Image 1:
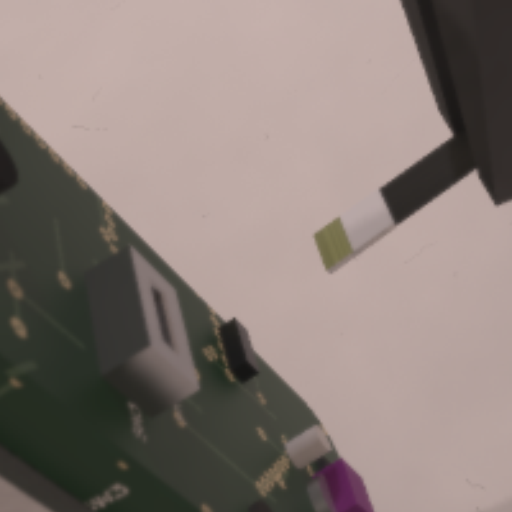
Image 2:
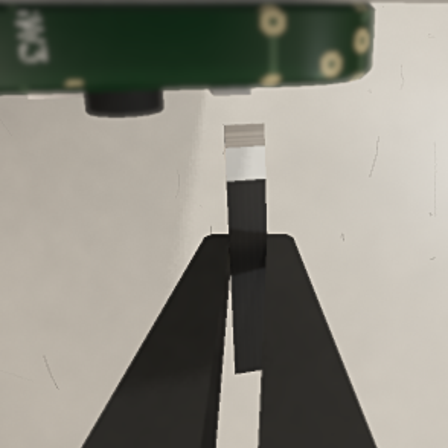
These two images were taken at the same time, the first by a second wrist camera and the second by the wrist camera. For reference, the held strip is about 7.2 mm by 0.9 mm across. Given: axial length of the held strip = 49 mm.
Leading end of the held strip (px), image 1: (321, 254)
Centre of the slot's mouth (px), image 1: (163, 315)
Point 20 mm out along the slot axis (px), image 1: (347, 203)
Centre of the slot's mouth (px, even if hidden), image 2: (93, 92)
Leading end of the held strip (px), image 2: (244, 124)
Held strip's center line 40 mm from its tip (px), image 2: (251, 330)
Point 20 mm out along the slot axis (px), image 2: (109, 240)
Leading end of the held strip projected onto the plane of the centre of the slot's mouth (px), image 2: (242, 66)
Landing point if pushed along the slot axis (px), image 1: (250, 297)
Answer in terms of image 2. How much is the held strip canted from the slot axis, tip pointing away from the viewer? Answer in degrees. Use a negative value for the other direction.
+6
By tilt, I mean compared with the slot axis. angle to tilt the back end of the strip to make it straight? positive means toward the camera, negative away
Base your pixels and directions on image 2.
-6°
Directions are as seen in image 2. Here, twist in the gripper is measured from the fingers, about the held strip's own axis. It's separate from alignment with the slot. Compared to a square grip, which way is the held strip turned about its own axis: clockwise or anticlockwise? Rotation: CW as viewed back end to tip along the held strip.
Clockwise
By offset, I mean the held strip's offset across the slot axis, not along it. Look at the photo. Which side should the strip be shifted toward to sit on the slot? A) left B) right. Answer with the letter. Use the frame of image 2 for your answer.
A
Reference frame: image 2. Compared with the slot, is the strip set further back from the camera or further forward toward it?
Further back
